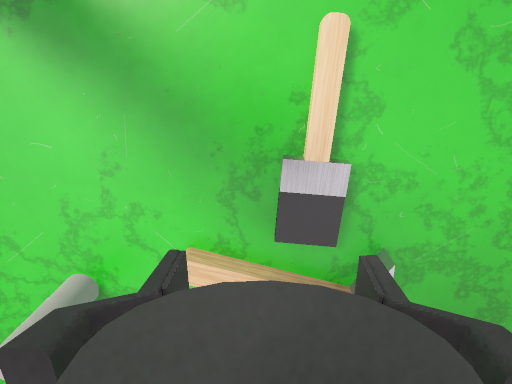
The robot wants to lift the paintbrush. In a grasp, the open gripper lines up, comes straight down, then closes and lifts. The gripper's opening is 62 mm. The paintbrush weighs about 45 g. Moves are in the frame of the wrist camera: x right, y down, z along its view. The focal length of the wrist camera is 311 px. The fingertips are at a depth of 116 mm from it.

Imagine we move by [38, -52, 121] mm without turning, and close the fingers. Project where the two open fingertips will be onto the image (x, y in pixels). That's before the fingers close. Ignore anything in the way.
[271, 165] and [353, 166]

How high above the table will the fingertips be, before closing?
8 mm

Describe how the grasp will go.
It's held firmly, and lifts cleanly.
